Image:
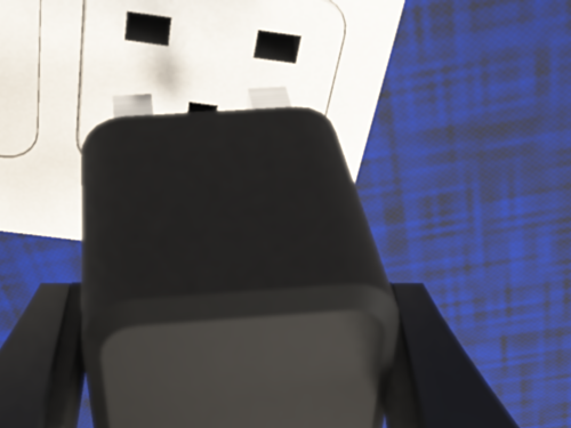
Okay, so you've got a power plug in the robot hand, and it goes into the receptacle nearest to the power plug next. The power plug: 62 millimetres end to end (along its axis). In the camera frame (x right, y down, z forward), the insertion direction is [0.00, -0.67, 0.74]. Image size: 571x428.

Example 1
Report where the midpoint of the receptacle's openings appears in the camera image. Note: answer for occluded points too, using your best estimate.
x=205, y=88
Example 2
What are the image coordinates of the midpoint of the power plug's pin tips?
x=200, y=149
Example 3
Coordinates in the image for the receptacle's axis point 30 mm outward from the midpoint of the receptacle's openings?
x=201, y=183
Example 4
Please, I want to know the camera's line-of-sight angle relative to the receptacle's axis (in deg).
28 degrees
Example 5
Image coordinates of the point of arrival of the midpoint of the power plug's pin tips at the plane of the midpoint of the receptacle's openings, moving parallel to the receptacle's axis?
x=202, y=118
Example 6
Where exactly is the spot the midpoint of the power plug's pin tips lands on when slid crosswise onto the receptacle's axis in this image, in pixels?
x=204, y=119
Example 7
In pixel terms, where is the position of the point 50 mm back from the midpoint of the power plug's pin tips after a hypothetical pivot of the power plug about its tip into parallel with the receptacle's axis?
x=192, y=347
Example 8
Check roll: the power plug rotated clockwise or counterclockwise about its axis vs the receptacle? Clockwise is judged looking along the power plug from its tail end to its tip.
counterclockwise
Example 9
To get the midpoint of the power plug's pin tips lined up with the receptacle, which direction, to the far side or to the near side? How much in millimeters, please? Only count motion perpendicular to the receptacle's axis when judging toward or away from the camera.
near side, 5.8 mm
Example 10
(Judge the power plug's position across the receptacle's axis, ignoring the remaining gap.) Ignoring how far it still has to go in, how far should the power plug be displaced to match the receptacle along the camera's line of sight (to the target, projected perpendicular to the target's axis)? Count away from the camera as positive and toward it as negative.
-5.8 mm
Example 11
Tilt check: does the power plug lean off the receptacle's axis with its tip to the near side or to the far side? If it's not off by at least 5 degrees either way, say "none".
none
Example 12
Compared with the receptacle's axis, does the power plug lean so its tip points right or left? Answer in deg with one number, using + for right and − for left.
-6
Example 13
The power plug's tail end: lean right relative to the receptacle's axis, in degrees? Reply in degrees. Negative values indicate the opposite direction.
+6
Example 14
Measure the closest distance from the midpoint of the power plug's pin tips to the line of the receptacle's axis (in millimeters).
5.8 mm
